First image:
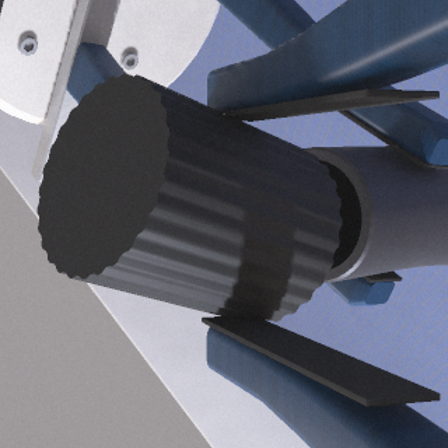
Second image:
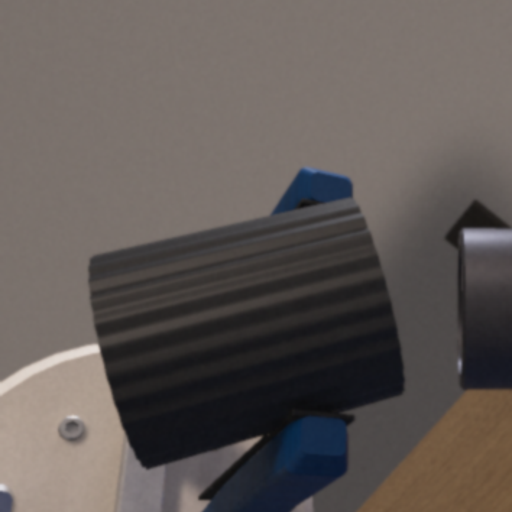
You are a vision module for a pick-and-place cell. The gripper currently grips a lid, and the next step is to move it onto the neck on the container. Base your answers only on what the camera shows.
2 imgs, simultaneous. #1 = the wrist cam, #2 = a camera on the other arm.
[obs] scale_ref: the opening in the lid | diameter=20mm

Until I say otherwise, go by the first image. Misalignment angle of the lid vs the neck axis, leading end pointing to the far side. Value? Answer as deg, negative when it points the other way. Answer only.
-1

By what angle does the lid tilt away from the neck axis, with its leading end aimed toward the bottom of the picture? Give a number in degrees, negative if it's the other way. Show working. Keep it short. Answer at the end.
Leading end at [268, 233]
20 mm back along its center line: [153, 192]
If it were straight, that would be at [154, 246]
The difference has a component of 53.2 px toward the top of the picture
At about 8.66 px/mm, that's 53.2 / 8.66 = 6.1 mm
Its rear end leans asin(6.1 / 20) = 18° that way, so its leading end points toward the bottom of the picture
Answer: 18
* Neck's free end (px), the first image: [314, 215]
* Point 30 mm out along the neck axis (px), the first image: [153, 231]
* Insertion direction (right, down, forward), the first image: [0.74, -0.01, 0.67]
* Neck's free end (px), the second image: [459, 309]
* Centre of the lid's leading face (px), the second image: [375, 296]
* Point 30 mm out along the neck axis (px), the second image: [195, 310]
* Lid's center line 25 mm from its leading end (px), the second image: [151, 354]
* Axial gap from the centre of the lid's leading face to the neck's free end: 9.8 mm
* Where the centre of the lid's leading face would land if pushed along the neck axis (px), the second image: [459, 295]
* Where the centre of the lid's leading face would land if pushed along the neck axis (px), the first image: [315, 227]
